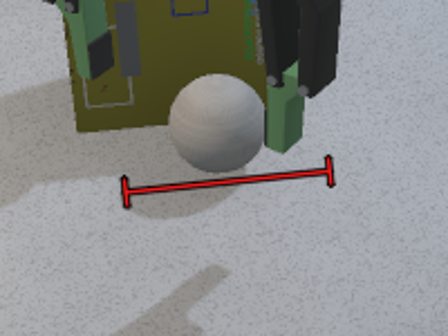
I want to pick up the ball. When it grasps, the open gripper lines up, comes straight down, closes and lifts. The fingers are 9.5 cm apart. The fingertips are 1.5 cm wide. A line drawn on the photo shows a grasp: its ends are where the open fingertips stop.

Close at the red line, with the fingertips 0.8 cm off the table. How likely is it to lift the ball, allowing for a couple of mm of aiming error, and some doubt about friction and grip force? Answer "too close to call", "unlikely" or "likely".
unlikely
